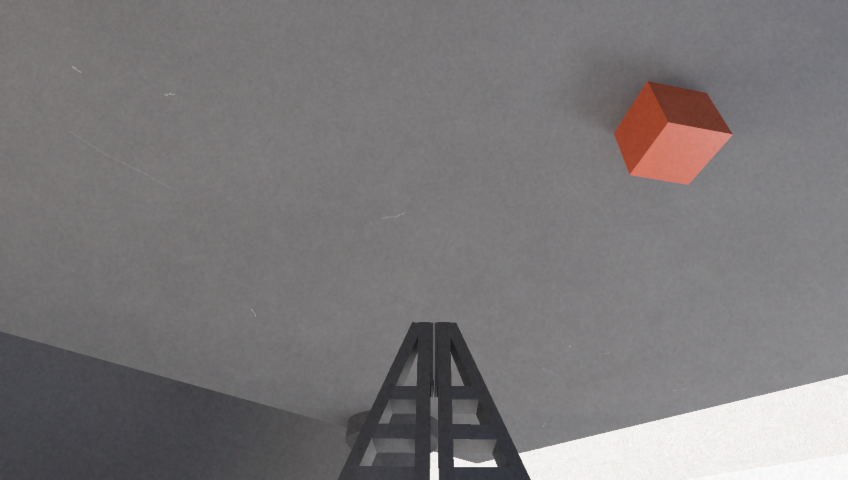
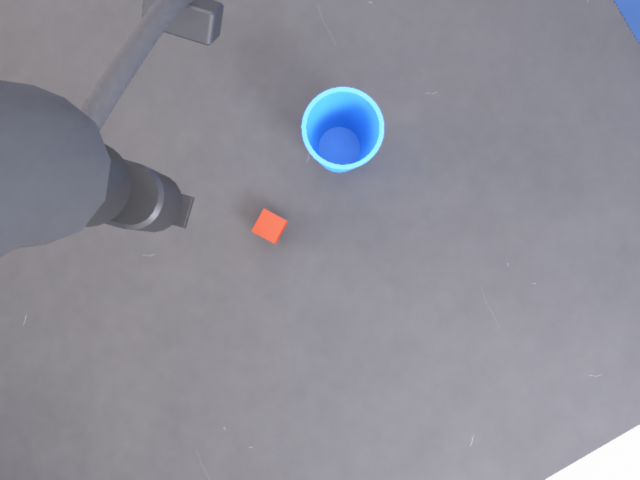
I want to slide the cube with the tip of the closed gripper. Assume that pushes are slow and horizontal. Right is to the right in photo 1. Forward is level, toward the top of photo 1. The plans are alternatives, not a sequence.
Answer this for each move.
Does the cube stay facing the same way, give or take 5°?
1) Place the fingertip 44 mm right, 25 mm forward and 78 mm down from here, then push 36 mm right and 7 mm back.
No.
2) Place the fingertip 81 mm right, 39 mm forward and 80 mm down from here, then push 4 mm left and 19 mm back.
No.
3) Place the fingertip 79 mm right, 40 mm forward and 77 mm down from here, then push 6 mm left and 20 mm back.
No.
